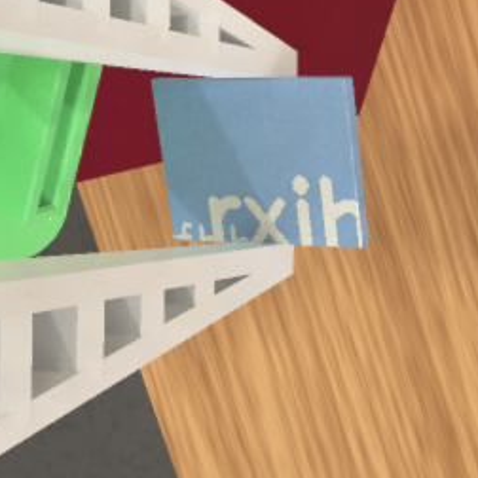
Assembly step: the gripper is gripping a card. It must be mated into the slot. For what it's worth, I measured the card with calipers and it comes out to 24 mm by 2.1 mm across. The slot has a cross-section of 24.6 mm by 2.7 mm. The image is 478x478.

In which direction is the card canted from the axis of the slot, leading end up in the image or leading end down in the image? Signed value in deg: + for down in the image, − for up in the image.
20

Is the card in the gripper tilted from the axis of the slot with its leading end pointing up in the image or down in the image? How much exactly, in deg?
Down, 20 degrees

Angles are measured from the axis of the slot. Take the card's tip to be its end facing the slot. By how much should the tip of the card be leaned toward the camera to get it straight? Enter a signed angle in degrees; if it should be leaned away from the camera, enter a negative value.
14°

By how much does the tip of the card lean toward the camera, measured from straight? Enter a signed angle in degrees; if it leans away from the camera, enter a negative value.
-14°

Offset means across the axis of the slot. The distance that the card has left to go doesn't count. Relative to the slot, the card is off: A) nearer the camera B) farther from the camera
B

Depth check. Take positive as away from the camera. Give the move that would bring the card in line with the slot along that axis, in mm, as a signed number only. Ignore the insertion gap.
-5.1

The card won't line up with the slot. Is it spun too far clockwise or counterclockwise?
It's spun 2° too far counterclockwise.

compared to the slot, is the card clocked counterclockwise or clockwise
counterclockwise

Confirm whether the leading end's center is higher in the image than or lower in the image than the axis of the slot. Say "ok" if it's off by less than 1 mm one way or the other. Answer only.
Higher

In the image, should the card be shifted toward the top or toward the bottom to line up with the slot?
Toward the bottom

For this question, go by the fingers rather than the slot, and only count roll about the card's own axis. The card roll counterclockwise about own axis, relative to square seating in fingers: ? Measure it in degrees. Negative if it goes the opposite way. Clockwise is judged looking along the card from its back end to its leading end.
12

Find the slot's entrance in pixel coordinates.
(66,132)

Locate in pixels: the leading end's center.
(167,159)

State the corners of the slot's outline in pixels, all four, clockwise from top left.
(77,54), (92,53), (55,205), (40,209)

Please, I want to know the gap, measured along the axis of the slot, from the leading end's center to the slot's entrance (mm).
12.4 mm

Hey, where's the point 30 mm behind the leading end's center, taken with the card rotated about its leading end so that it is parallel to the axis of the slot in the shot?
(341,244)

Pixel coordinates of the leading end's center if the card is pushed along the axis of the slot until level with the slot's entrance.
(97,125)
